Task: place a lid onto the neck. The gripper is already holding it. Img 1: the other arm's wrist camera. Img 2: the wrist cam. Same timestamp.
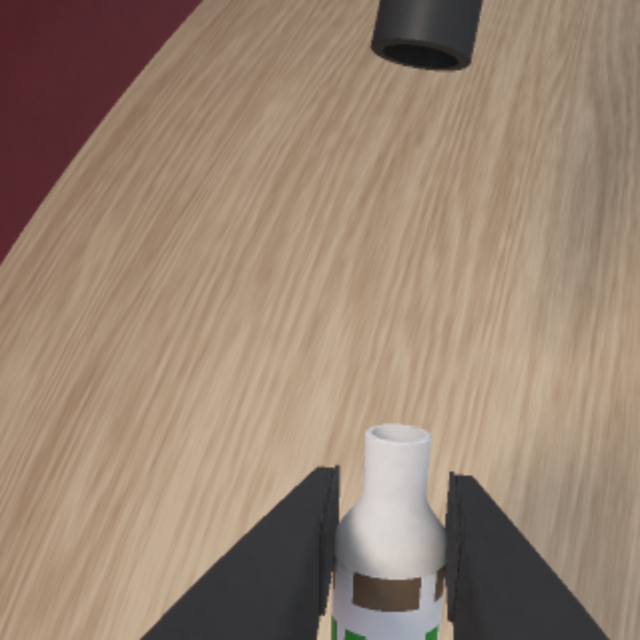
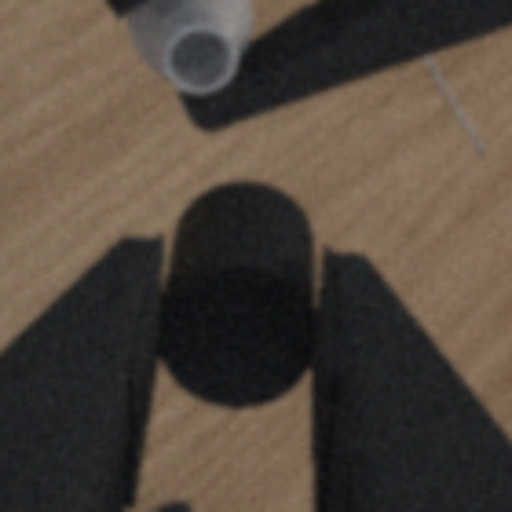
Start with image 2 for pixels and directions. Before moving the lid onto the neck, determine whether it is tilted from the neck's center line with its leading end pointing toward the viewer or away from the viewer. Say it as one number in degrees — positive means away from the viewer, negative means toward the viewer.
3
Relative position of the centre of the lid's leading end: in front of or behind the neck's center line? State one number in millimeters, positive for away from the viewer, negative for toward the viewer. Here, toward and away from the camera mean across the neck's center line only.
2
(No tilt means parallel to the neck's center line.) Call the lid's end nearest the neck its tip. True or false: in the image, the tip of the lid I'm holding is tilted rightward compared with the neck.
True
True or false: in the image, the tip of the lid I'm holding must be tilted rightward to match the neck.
False
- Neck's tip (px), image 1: [398, 433]
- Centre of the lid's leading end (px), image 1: [420, 56]
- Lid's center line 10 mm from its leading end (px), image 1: [430, 6]
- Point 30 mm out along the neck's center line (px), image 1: [411, 275]
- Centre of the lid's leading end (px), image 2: [244, 245]
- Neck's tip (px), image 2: [200, 59]
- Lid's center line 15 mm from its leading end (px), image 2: [239, 297]
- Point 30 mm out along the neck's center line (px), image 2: [215, 120]
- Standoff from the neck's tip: 70 mm
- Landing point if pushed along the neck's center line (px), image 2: [200, 70]
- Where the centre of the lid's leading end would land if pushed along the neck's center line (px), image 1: [389, 431]
